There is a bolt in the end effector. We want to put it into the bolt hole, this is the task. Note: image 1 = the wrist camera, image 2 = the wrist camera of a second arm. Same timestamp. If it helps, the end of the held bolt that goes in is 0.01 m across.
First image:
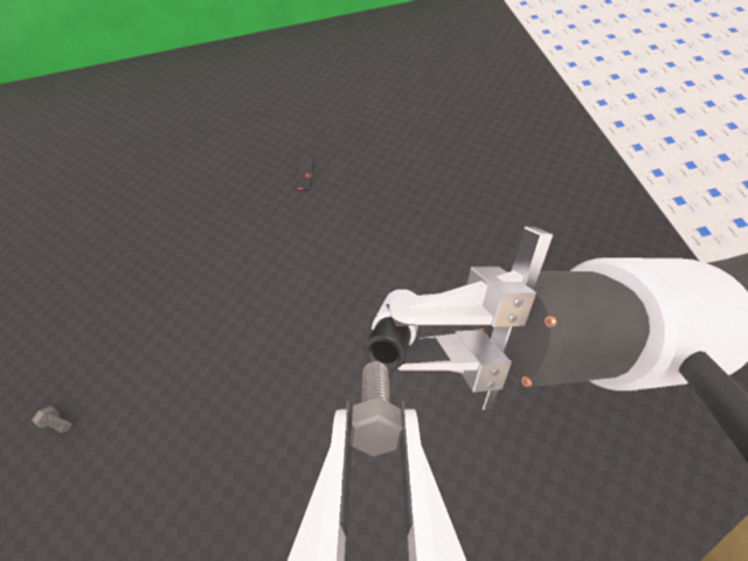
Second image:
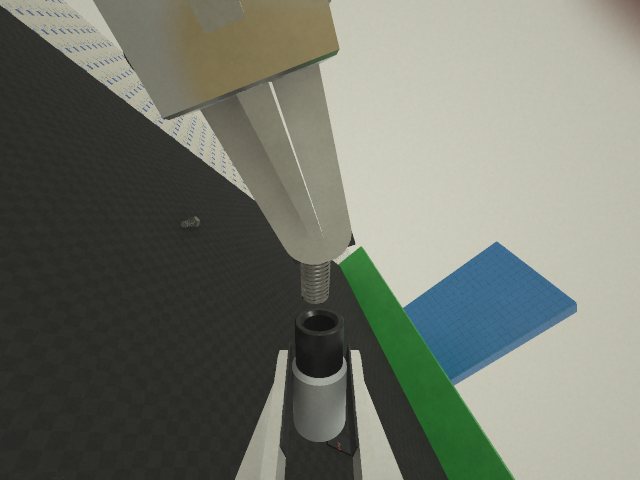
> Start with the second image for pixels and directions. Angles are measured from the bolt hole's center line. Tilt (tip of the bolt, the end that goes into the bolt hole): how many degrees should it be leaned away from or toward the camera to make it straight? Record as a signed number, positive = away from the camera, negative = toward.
-16°
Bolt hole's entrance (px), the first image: (383, 354)
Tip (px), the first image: (375, 371)
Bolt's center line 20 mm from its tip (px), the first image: (375, 410)
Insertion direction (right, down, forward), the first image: [0.27, -0.38, 0.88]
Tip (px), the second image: (315, 295)
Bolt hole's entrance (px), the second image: (319, 320)
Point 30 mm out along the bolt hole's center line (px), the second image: (319, 239)
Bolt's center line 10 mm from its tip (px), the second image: (315, 272)
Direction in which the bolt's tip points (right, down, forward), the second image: [-0.02, 0.86, 0.51]
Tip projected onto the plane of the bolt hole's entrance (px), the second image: (315, 318)
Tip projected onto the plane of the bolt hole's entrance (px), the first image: (381, 356)
